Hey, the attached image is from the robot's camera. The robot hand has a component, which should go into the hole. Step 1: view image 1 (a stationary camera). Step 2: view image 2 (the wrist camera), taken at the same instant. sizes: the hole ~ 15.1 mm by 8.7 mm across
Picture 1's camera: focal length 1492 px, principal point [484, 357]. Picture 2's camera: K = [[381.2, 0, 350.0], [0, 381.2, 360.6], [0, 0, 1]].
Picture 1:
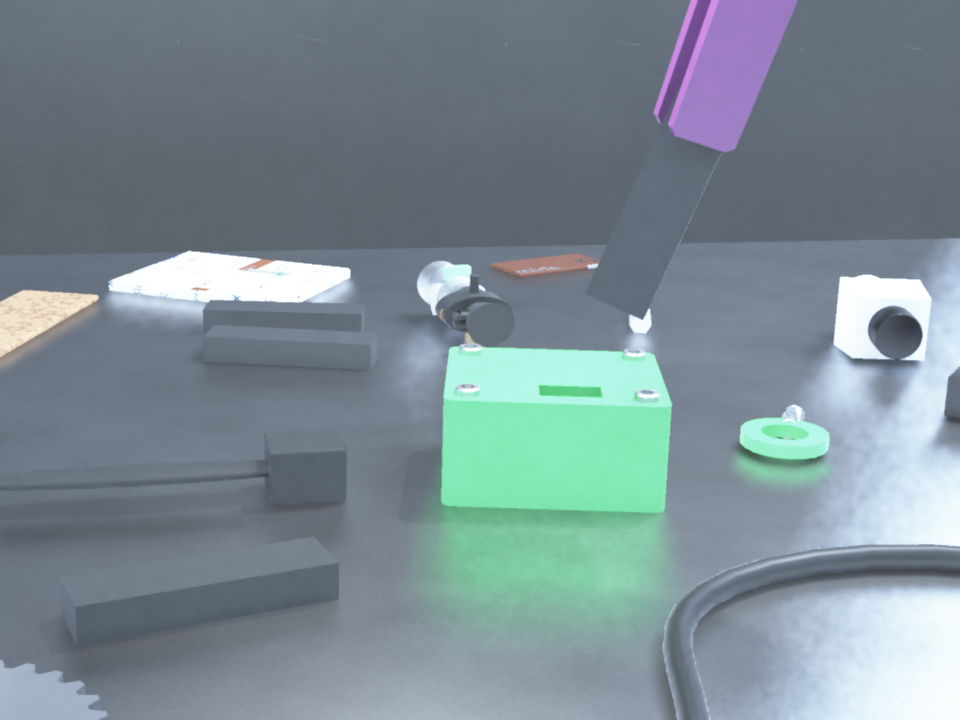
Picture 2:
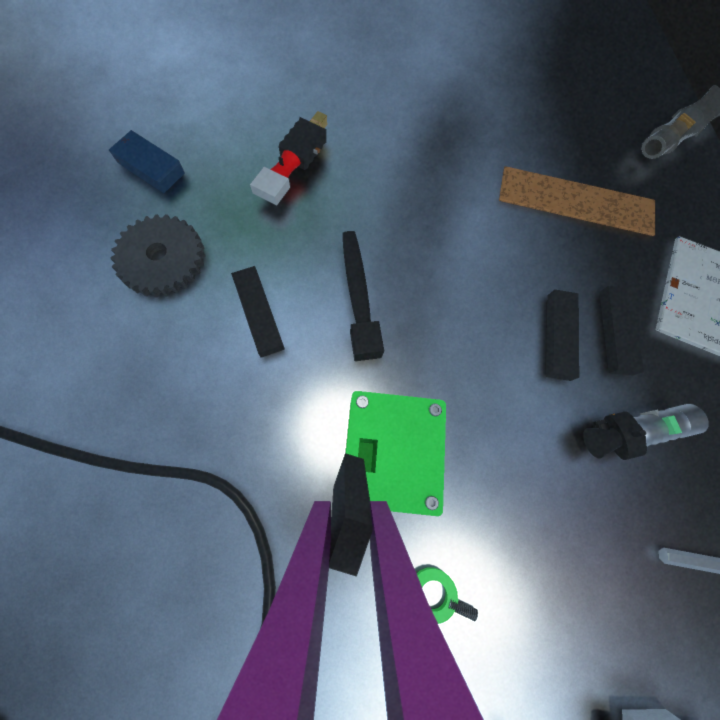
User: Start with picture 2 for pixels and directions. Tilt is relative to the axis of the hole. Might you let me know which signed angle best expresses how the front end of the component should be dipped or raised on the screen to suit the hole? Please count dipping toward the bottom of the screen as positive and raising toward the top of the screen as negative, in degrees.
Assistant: +21°
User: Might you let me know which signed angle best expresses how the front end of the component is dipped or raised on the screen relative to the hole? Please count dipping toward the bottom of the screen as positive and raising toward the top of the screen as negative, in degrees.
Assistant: -21°
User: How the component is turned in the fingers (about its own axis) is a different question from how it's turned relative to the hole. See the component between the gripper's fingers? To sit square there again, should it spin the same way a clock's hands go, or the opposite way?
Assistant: It should spin the opposite way to a clock's hands, by 18°.
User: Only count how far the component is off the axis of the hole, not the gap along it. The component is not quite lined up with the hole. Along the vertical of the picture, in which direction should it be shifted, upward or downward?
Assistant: Upward
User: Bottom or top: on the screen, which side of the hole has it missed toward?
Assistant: bottom
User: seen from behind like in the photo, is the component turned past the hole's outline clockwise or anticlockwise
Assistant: clockwise
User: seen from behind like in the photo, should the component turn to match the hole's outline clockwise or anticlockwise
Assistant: anticlockwise
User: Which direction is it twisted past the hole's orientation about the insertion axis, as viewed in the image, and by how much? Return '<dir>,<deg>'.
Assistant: clockwise,12
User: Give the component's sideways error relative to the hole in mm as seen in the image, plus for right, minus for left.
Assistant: -9.6 mm
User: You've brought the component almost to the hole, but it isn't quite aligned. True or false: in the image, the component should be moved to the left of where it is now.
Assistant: False
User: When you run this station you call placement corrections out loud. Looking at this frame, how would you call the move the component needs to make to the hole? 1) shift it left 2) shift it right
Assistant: 2
